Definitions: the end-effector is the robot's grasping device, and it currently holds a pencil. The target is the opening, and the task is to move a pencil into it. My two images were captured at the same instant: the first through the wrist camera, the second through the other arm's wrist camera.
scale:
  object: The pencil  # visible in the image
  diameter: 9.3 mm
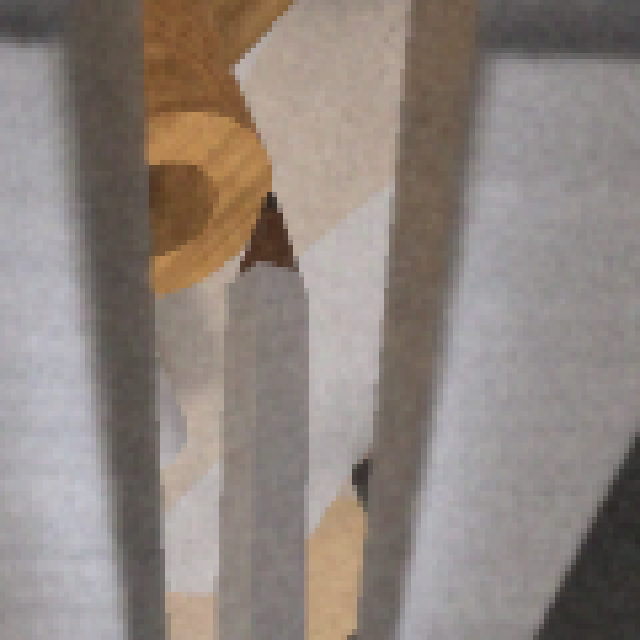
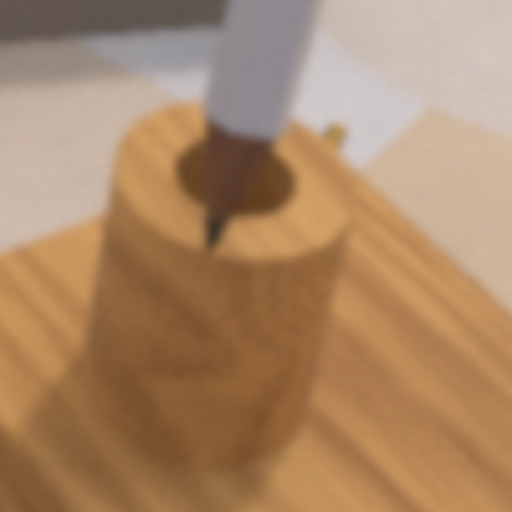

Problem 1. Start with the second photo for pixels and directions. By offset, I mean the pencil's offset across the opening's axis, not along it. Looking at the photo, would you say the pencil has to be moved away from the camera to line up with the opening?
Yes
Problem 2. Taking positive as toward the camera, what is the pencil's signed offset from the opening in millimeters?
+12.6 mm
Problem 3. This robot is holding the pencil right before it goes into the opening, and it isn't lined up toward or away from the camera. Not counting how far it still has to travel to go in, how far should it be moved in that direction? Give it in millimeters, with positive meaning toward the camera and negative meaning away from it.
-12.6 mm
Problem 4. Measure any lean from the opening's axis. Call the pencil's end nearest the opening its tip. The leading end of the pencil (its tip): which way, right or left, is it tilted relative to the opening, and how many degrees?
Left, 3.6°
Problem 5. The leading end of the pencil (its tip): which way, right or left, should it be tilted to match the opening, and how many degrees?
Right, 3.6°
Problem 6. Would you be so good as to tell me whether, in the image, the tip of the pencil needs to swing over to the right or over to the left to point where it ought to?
It needs to swing 3.6° over to the right.
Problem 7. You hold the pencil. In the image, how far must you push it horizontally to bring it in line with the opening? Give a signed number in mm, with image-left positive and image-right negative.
-1.2 mm
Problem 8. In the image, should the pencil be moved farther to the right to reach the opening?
Yes
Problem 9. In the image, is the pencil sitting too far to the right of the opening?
No
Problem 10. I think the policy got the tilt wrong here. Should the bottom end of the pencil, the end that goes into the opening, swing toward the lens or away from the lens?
away
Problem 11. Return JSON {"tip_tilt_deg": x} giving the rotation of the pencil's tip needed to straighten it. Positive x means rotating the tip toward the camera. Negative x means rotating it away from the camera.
{"tip_tilt_deg": -19.5}
